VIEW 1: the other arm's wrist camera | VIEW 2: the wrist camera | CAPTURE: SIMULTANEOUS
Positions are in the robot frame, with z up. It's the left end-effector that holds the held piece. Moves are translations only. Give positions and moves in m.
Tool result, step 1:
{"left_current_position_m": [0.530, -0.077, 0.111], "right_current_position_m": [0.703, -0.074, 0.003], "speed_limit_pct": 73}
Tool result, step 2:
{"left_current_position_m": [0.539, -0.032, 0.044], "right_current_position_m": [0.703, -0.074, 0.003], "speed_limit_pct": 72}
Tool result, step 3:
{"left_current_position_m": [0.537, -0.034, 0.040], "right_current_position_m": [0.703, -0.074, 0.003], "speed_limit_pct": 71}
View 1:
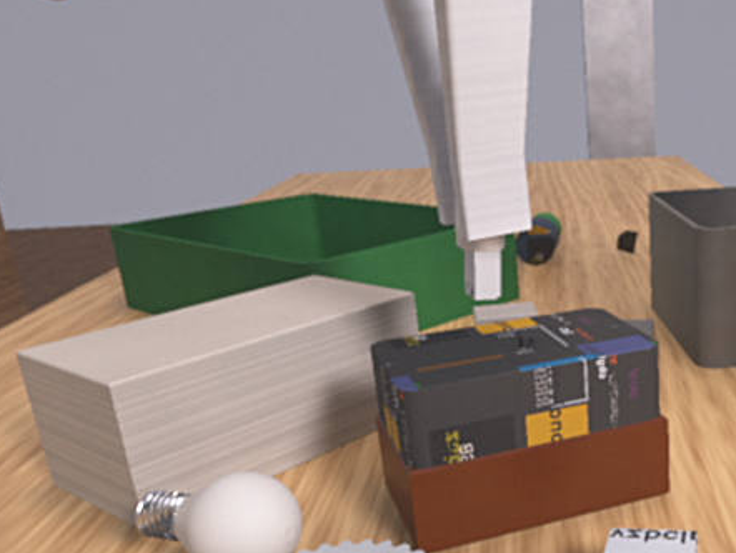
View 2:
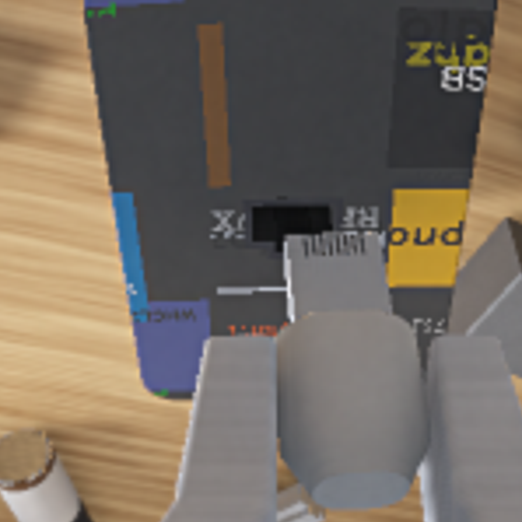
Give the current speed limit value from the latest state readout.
71%
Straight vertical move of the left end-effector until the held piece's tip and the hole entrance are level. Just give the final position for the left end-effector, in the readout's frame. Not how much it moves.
[0.537, -0.034, 0.025]
